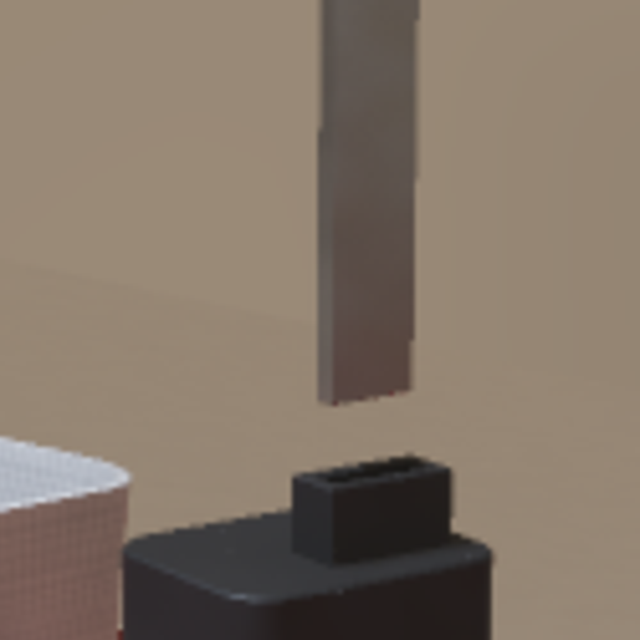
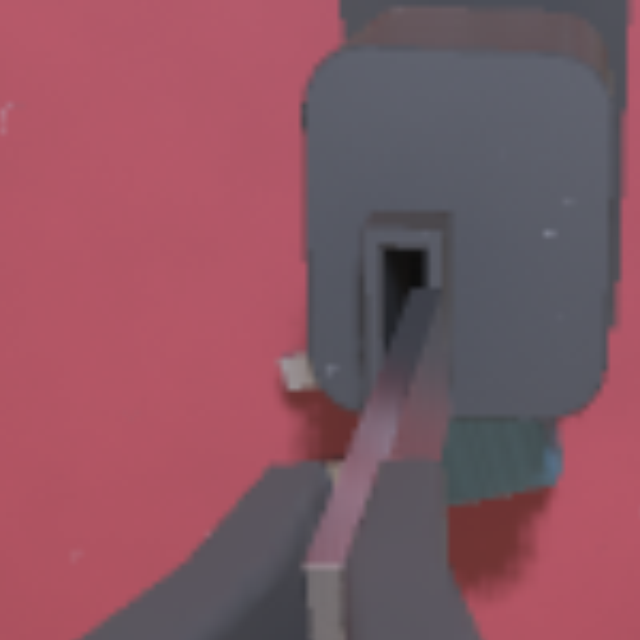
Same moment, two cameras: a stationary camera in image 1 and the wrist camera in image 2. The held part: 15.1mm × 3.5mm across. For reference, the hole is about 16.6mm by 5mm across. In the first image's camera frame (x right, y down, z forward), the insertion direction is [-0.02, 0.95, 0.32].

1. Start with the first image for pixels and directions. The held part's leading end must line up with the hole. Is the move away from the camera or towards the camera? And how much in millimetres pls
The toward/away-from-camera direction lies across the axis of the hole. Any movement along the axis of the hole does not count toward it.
towards, 4.1 mm

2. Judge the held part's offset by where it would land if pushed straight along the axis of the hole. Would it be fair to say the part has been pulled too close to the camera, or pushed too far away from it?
pushed

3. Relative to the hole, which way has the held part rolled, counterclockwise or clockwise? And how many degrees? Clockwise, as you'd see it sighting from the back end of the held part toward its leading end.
counterclockwise, 4 degrees

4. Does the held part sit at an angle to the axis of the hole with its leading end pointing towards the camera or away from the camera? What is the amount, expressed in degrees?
0 degrees
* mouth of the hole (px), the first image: [372, 470]
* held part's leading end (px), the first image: [365, 396]
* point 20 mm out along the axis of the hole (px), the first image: [374, 335]
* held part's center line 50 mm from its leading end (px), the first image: [369, 50]
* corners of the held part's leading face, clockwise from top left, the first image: [316, 401], [397, 387], [412, 391], [332, 406]
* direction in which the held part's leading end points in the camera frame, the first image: [-0.02, 0.95, 0.32]
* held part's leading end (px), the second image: [431, 351]
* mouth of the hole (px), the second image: [404, 318]
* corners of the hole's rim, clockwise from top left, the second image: [383, 249], [425, 250], [425, 386], [384, 384]
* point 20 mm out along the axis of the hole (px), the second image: [388, 360]
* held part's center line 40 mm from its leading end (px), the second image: [400, 455]
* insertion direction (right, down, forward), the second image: [-0.03, -0.36, 0.93]
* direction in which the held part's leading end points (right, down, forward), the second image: [-0.03, -0.36, 0.93]
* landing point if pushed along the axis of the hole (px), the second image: [437, 331]
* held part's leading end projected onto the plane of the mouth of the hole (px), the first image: [364, 463]

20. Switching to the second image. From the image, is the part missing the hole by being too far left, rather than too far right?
No

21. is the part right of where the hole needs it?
yes

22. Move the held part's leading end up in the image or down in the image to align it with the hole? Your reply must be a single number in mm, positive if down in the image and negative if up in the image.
-1.6

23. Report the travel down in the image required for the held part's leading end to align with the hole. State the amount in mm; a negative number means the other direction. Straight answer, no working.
-1.6
